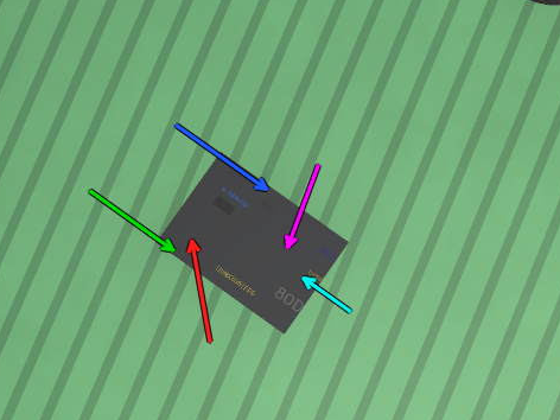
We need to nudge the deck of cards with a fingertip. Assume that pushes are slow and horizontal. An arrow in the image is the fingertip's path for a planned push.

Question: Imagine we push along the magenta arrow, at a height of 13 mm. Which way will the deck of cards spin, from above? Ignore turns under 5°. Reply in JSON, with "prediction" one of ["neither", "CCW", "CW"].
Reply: {"prediction": "CW"}
